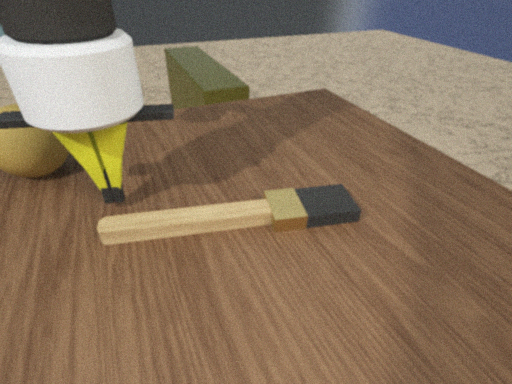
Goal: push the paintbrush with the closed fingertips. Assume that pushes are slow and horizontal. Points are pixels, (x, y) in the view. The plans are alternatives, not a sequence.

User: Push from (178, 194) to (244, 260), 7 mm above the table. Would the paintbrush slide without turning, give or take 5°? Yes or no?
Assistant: No

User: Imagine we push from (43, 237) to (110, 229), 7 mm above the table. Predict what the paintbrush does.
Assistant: It slides along with almost no turn.

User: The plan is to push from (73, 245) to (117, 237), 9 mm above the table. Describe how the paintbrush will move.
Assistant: It slides along with almost no turn.

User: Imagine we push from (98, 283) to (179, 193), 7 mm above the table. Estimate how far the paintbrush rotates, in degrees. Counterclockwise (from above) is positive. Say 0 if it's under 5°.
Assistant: -26

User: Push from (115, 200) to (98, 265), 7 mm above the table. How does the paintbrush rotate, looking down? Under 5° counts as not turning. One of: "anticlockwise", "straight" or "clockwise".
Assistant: anticlockwise

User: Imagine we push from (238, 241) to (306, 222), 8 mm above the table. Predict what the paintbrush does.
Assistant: It slides along with almost no turn.

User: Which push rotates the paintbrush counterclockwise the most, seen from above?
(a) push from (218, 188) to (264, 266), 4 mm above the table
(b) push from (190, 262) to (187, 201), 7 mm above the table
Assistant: (a)
